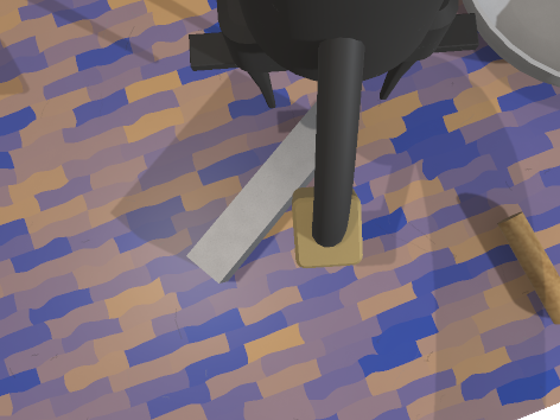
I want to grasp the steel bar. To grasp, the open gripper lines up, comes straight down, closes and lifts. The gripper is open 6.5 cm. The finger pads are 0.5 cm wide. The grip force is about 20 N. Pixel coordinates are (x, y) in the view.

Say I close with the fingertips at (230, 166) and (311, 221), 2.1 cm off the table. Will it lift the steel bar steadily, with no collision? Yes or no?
Yes
